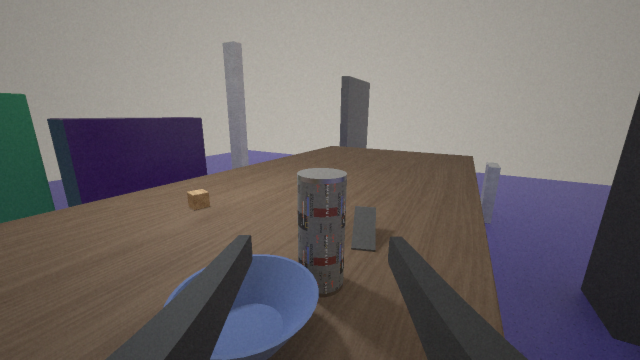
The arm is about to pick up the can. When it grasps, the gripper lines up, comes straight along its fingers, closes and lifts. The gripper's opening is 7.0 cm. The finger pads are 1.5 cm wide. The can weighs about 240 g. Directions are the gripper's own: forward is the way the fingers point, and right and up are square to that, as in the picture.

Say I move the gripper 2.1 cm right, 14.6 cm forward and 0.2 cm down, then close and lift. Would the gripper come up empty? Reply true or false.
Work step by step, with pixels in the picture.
Open fingertips: (307, 180) and (373, 181)
Their height above the table: 12.7 cm
Way in: a finger hits the can at (306, 190).
Answer: true

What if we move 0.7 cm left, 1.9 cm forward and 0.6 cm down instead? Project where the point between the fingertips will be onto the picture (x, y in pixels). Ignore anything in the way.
(308, 239)

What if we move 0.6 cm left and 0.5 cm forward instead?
(309, 243)

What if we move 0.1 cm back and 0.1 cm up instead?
(320, 246)

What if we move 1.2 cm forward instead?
(319, 236)
